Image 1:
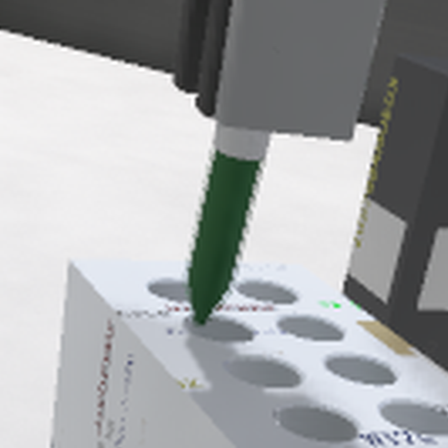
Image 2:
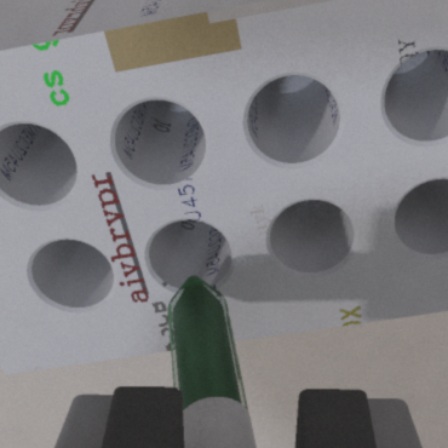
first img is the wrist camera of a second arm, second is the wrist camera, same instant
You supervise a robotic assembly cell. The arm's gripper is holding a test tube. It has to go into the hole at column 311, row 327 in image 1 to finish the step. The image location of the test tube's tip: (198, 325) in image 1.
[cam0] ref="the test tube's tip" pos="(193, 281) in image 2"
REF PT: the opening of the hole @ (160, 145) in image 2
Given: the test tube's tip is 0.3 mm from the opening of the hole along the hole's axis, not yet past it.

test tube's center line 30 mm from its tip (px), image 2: (214, 428)
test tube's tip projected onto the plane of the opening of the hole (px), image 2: (193, 280)
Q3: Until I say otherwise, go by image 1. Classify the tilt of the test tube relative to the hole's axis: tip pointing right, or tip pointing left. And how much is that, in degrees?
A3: left, 4°
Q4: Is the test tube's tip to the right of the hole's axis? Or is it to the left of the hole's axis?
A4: left
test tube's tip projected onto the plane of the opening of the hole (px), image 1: (198, 327)
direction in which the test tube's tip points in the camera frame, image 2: [-0.14, -0.54, 0.83]
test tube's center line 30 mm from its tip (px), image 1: (240, 146)
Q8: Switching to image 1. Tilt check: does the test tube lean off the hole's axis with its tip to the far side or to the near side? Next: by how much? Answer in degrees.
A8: far side, 7°
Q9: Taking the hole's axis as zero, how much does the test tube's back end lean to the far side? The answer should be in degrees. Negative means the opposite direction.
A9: -7
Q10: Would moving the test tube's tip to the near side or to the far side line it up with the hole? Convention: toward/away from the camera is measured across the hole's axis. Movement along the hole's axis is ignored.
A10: far side
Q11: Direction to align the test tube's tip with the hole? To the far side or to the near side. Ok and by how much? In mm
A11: far side, 10 mm
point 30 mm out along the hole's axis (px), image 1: (349, 148)
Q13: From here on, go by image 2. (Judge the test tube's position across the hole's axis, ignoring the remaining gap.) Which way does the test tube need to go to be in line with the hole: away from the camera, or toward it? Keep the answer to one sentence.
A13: It needs to go toward the camera.
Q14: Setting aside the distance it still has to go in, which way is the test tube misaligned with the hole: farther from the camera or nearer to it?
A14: Farther
